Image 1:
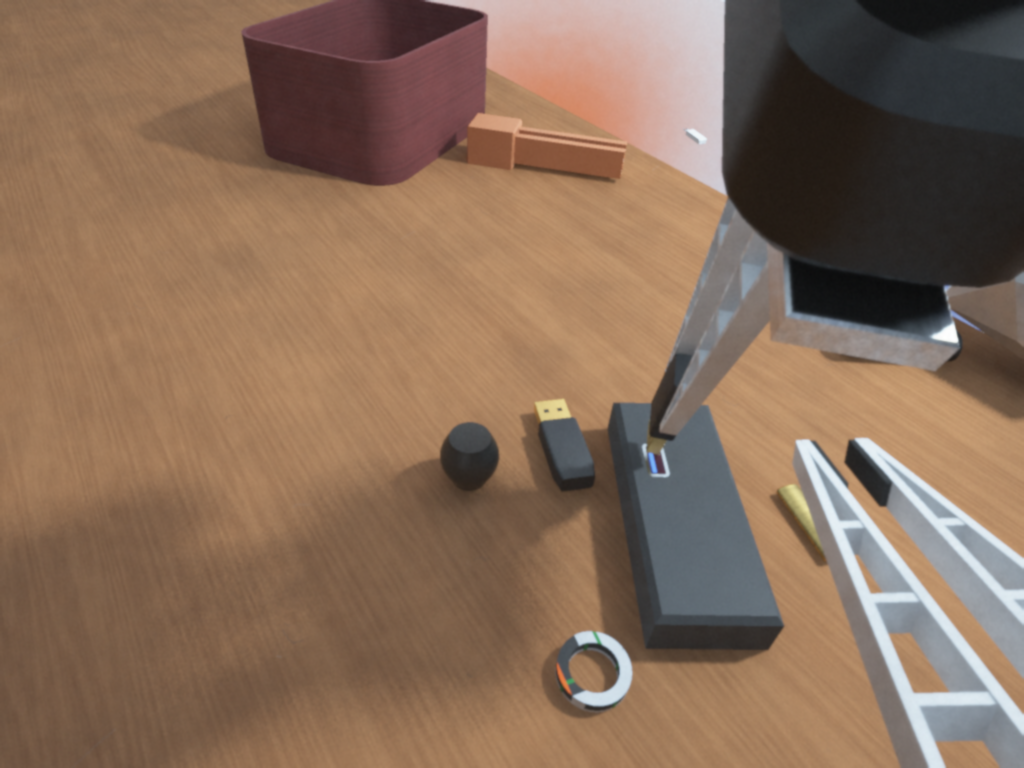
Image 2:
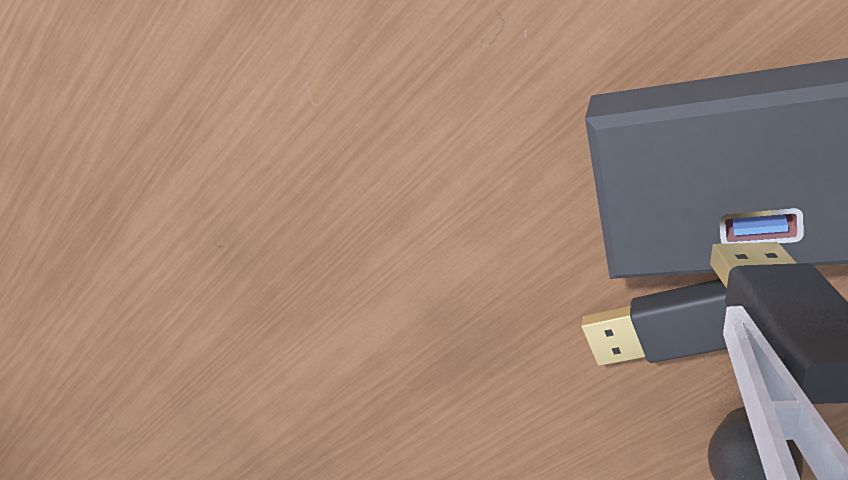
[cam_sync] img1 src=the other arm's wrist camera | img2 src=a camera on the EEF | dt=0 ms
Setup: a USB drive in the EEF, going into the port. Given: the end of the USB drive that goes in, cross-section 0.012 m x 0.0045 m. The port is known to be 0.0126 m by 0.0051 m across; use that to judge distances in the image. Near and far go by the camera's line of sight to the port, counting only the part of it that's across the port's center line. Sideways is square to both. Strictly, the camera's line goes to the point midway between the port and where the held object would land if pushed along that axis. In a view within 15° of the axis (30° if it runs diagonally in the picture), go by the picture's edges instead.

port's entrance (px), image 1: (655, 460)
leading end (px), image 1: (653, 438)
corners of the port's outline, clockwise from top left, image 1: (645, 446), (659, 446), (666, 474), (651, 474)
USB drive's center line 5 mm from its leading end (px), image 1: (657, 431)
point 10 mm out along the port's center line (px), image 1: (661, 439)
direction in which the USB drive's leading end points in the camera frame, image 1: [-0.06, 0.54, 0.84]
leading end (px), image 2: (743, 252)
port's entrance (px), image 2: (760, 228)
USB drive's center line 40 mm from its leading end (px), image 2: (845, 381)
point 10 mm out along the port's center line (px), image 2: (766, 253)
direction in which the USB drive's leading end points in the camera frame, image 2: [0.02, -0.44, 0.90]
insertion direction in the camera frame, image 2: [0.27, -0.47, 0.84]
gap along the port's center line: 6.8 mm
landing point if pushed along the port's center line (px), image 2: (740, 236)
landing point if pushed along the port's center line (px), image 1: (649, 451)
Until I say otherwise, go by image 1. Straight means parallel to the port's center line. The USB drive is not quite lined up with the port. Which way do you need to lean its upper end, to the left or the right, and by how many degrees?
To the left, 5°
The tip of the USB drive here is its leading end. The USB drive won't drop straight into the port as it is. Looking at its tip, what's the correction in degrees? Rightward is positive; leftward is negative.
+5°
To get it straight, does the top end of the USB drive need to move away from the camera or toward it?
Away
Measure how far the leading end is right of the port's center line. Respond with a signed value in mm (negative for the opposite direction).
-2.7
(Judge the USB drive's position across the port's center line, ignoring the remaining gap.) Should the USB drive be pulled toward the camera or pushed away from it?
pulled
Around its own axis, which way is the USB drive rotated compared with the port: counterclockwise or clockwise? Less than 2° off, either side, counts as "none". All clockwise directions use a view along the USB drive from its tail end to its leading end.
clockwise
